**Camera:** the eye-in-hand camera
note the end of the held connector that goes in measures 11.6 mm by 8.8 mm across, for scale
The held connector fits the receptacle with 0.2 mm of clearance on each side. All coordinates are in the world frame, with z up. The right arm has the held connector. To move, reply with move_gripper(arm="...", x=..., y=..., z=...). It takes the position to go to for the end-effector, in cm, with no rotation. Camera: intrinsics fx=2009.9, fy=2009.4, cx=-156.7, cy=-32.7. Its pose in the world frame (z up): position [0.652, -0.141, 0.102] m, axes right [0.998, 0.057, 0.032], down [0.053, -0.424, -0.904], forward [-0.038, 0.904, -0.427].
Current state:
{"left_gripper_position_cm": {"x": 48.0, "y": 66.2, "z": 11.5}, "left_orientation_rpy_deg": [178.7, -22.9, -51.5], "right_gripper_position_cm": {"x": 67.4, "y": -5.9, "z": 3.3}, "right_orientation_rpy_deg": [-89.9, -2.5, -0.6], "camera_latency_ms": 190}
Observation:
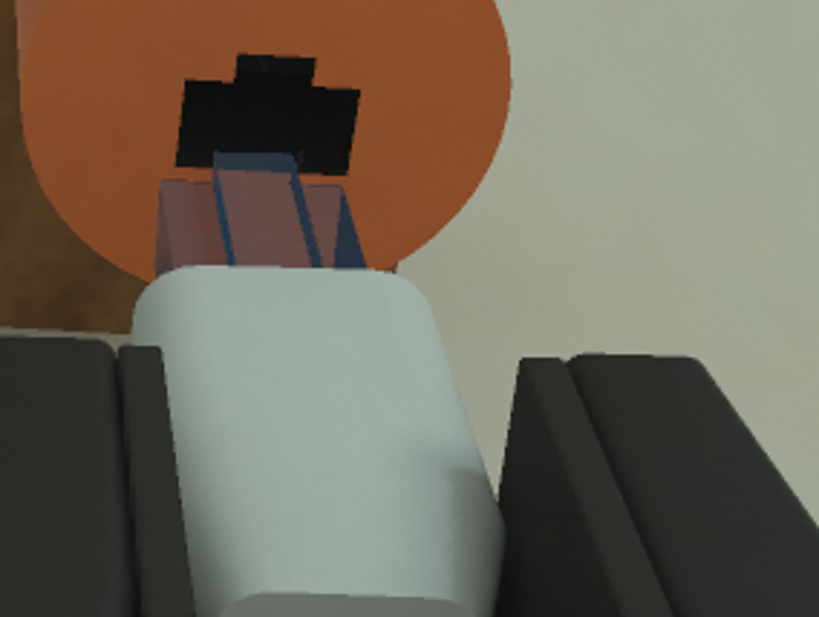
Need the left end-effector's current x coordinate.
48.0 cm
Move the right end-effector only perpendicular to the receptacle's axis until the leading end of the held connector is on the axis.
move_gripper(arm="right", x=67.6, y=-5.9, z=3.5)
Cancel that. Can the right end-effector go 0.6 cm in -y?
move_gripper(arm="right", x=67.4, y=-6.5, z=3.3)
